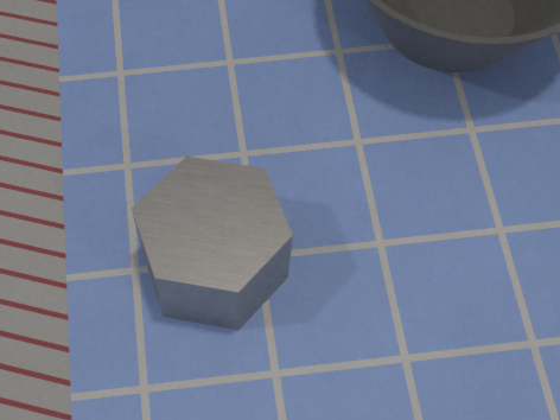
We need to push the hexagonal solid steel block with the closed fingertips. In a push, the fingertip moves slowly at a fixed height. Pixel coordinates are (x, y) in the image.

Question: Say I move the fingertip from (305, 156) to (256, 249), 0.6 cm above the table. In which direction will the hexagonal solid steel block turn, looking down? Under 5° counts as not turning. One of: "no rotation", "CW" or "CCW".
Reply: CW
